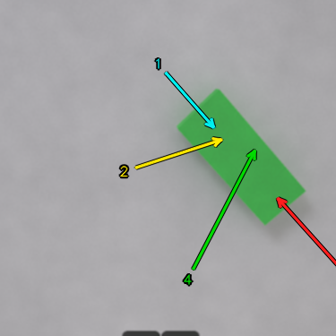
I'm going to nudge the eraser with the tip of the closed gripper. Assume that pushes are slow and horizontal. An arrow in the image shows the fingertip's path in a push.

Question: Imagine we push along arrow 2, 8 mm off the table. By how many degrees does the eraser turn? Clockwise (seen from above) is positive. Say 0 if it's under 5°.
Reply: 35
